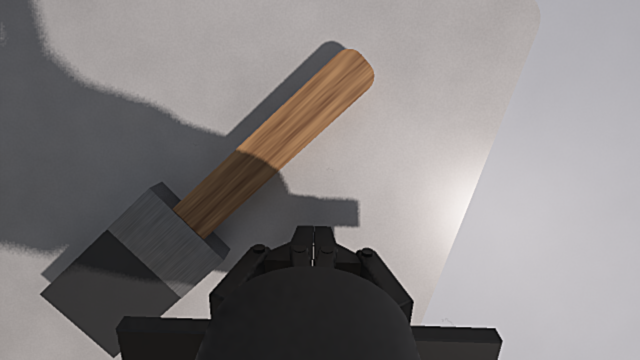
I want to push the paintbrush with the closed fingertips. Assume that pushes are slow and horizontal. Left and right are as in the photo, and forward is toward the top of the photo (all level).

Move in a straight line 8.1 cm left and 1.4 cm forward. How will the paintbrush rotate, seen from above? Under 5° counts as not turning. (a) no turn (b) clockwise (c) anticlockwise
c

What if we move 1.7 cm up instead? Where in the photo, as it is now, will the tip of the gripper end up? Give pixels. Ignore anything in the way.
[313, 253]
